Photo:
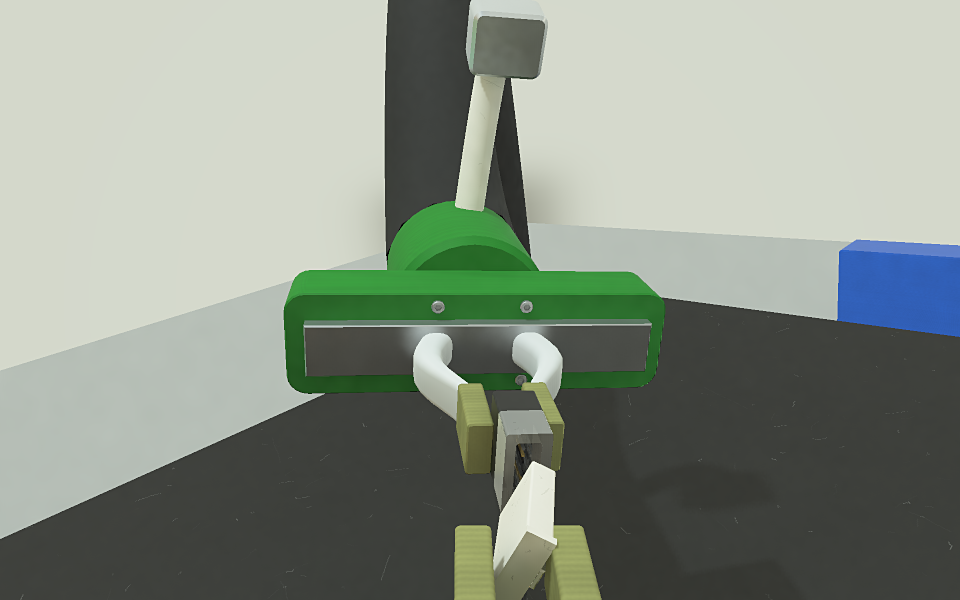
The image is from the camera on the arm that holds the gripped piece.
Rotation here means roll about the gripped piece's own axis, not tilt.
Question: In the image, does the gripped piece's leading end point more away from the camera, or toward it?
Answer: away
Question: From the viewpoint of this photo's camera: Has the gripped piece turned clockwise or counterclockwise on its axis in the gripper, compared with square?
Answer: clockwise
